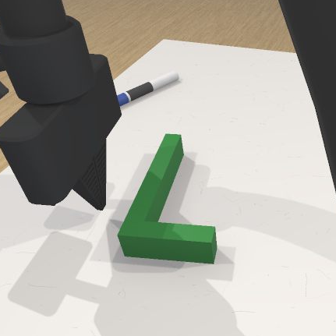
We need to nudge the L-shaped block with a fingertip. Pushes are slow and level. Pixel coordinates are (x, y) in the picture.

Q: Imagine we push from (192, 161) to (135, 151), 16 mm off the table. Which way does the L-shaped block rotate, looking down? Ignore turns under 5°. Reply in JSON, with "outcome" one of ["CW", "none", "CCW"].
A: {"outcome": "CCW"}
